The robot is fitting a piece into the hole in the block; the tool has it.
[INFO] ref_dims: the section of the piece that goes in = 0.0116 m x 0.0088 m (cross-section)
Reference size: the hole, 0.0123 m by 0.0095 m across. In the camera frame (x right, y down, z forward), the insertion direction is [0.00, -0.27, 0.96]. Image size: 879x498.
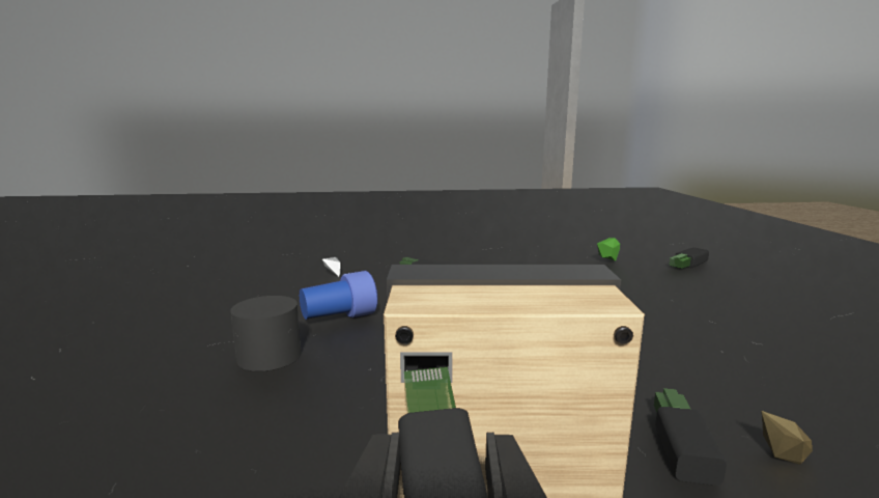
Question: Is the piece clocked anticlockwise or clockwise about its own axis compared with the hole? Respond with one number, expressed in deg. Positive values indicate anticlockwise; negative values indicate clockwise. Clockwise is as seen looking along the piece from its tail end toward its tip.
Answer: 0
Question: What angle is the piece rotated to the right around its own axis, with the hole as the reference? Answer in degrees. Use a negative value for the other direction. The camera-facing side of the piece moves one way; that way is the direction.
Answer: 0
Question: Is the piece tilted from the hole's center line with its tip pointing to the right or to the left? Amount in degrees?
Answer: left, 10 degrees
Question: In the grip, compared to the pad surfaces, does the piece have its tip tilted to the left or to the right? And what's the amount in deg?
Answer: left, 8 degrees
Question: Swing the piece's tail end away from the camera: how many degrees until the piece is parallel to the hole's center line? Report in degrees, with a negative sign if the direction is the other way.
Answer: -18
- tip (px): (425, 377)
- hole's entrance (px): (426, 367)
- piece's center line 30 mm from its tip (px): (442, 483)
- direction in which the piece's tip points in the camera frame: [-0.15, -0.55, 0.82]
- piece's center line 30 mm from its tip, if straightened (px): (420, 451)
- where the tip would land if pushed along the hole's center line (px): (426, 367)
